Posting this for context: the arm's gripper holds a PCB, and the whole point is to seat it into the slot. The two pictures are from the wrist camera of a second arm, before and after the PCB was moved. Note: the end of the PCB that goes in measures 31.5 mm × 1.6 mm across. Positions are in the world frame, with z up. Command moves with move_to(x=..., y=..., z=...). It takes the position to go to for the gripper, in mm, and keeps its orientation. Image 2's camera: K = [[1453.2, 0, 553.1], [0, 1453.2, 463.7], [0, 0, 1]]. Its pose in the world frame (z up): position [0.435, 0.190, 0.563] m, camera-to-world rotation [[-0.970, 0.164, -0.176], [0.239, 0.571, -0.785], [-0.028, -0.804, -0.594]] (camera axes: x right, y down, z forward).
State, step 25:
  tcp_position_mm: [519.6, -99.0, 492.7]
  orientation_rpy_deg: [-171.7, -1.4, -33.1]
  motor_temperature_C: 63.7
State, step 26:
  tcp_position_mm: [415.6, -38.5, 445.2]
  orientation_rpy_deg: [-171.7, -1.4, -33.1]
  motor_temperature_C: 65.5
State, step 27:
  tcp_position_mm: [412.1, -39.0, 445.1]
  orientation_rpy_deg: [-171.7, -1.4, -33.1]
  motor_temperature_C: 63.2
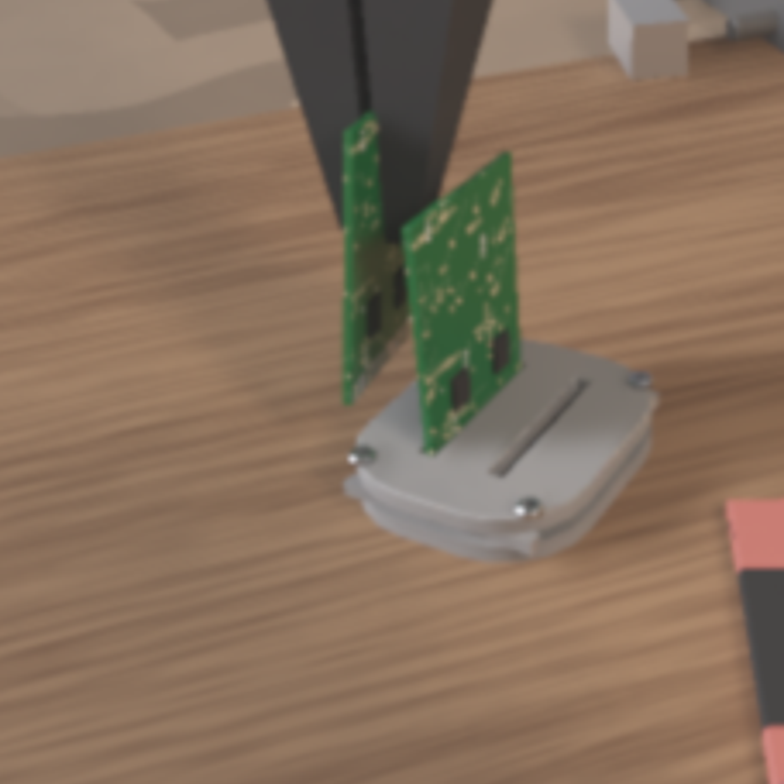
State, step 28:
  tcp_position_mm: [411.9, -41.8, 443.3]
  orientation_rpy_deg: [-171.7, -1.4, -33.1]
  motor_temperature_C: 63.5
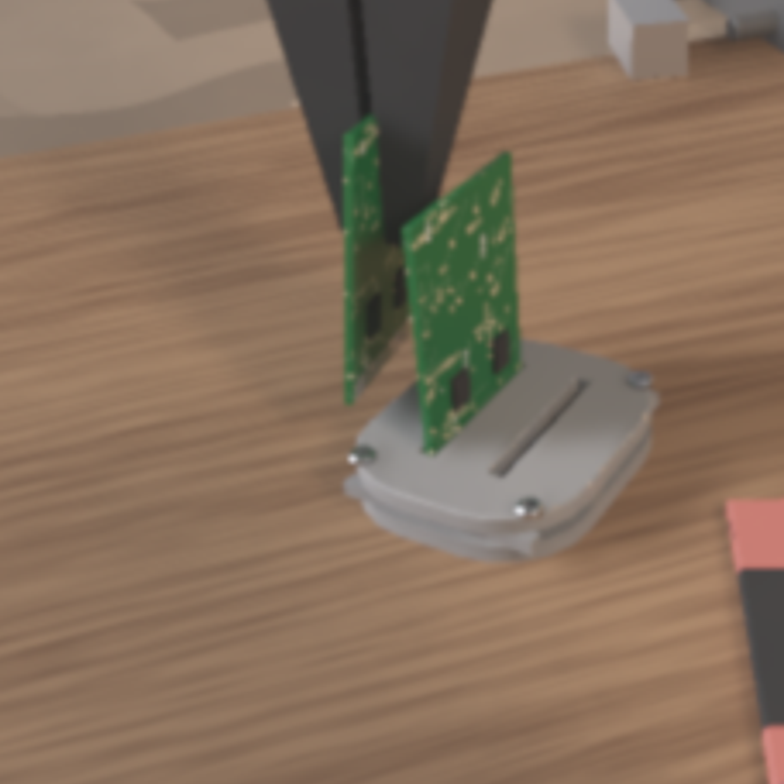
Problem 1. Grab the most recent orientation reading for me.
[-171.7, -1.4, -33.1]

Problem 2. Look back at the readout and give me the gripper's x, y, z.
[411.9, -41.8, 443.3]
